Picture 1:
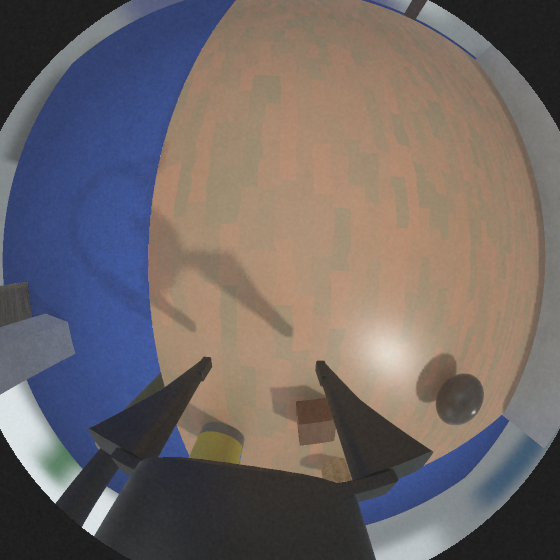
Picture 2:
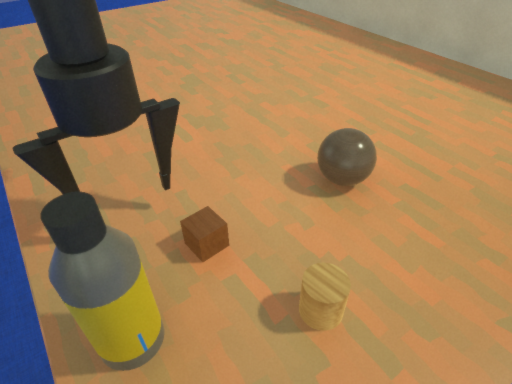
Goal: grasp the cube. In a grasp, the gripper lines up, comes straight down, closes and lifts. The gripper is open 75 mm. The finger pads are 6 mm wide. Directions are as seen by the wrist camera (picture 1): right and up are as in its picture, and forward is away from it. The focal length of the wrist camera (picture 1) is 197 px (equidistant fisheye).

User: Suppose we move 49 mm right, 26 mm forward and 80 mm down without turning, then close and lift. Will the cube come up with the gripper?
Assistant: Yes.

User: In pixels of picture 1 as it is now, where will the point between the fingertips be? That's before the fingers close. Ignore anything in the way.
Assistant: [317, 423]

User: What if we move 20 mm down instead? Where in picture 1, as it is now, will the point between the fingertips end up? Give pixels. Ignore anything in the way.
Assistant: [263, 388]

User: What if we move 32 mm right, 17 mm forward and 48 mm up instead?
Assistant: [306, 297]

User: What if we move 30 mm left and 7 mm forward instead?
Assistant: [224, 360]

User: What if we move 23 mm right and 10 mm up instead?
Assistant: [295, 352]
